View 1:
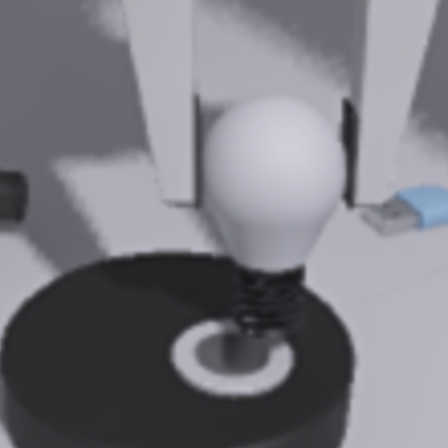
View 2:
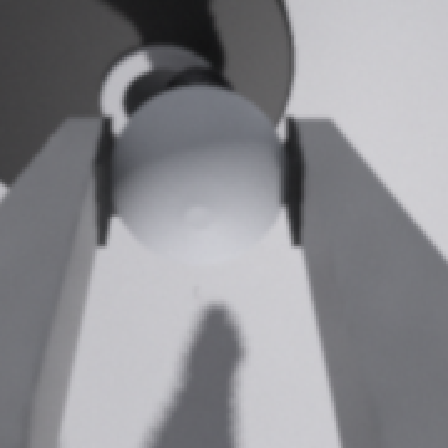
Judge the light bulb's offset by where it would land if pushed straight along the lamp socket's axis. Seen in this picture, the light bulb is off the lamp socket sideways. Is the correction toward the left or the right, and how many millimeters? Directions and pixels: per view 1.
Toward the left, 8 mm
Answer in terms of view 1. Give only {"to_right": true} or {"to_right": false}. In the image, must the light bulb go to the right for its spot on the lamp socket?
{"to_right": false}
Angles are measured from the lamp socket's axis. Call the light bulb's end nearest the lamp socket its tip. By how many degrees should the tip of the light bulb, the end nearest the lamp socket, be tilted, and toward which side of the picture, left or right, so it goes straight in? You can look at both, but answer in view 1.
2.0° to the left
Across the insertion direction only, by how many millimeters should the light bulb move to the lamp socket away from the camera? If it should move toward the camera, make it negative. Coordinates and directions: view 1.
-5 mm
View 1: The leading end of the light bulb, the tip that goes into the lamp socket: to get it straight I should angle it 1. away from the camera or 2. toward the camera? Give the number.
1
